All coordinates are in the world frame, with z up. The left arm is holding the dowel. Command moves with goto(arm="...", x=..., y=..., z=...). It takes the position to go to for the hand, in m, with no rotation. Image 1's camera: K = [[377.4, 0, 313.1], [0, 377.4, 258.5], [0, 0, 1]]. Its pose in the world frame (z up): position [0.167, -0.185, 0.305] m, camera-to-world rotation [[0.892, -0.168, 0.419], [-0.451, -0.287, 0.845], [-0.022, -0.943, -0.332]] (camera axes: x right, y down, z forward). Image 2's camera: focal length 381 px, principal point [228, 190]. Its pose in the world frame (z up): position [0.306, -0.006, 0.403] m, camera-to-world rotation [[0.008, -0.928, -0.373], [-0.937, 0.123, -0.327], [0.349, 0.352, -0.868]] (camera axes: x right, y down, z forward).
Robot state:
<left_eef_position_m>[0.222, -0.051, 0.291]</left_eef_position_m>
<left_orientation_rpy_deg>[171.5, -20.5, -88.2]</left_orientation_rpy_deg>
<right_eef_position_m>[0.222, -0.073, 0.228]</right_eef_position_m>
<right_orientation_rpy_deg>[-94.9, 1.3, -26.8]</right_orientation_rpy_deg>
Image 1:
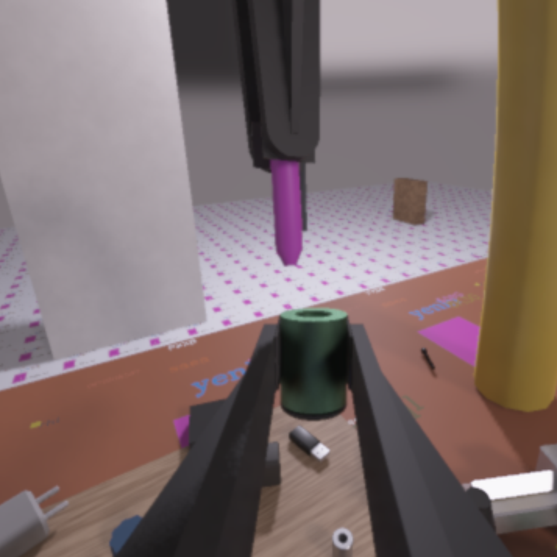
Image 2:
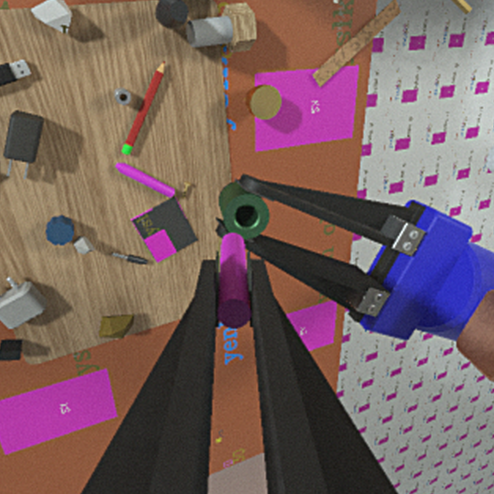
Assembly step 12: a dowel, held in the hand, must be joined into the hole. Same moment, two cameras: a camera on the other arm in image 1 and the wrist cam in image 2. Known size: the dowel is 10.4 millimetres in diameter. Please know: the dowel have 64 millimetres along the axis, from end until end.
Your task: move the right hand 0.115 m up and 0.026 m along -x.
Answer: goto(arm="right", x=0.196, y=-0.073, z=0.343)
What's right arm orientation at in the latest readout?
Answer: [-94.9, 1.3, -26.8]
